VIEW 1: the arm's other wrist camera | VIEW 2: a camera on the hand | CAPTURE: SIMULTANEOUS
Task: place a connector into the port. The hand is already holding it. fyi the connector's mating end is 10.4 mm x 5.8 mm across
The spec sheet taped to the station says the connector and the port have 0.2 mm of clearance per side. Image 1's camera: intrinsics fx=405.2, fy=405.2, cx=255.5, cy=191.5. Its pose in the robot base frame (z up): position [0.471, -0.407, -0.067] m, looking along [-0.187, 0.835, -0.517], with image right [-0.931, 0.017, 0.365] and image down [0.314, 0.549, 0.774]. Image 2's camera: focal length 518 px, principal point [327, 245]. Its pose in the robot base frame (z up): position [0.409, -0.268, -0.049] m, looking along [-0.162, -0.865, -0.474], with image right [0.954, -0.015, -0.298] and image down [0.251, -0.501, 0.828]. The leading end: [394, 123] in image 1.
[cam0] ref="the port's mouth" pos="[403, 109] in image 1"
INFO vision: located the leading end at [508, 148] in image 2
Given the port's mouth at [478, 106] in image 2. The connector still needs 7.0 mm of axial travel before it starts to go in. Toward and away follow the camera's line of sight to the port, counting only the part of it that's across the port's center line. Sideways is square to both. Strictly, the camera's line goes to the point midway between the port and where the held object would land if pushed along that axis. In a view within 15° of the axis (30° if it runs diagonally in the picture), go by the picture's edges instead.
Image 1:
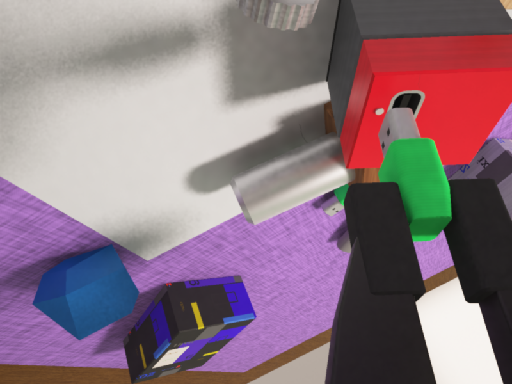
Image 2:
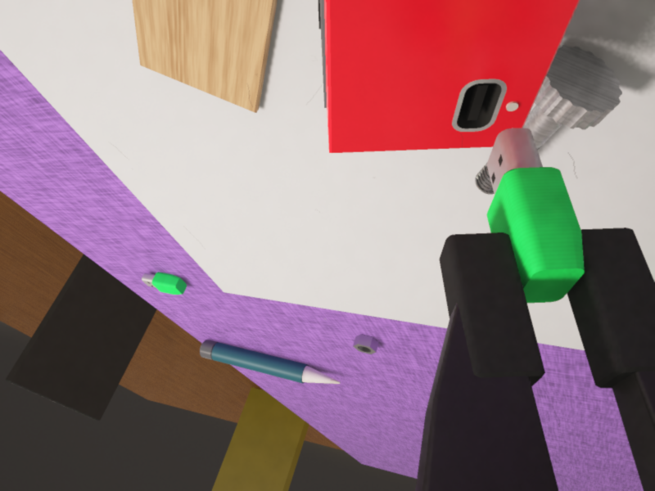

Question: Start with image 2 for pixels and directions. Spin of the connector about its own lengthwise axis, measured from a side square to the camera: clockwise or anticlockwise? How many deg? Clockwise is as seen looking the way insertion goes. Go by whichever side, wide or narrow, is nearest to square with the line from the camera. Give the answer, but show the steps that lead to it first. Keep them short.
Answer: Across its leading end, its midline runs from [491, 149] to [524, 147]
Square to the camera, that would run from [491, 154] to [525, 143]
So it's rolled about 25° clockwise
Final answer: clockwise, 25°
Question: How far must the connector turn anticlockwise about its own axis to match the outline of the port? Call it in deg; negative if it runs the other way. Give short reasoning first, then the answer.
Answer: Across its leading end, its midline runs from [491, 149] to [524, 147]
Matched to the port, that would run from [491, 149] to [524, 147]
So it's rolled about 0°
Final answer: 0
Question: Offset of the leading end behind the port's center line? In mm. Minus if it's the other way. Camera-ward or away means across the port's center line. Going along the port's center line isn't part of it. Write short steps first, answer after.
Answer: Image 2: leading end at [508, 148], port at [478, 106]
Image 1: leading end at [394, 123], port at [403, 109]
Let g be the gap along the axis, d the offset away from image 2's camera, and s the offset to the right in image 2
s ≈ 3.0 mm
In image 2 it looks 8.4 mm out along the axis: 0.74 g + 0.67 d - 0.01 s = 8.4
In image 1 it looks 2.1 mm out along the axis: 0.76 g - 0.65 d - 0.04 s = 2.1
Solving: g = 7.0 mm, d = 4.8 mm
Final answer: +4.8
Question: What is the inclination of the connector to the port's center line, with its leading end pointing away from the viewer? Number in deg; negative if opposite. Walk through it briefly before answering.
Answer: If it were straight, the connector would be seen about 53° from end-on
It's seen about 51° from end-on
Its tail end leans 53 - 51 = 2° toward the viewer, so its leading end points away from the viewer
Final answer: +2
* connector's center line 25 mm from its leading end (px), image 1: [422, 220]
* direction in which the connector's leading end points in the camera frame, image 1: [-0.04, -0.85, 0.53]
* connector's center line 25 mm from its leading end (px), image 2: [545, 275]
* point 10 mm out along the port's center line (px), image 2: [489, 150]
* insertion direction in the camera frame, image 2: [-0.04, -0.86, 0.50]
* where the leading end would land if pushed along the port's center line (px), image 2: [499, 118]
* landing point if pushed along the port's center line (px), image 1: [387, 100]
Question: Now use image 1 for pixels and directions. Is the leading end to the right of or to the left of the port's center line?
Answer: left
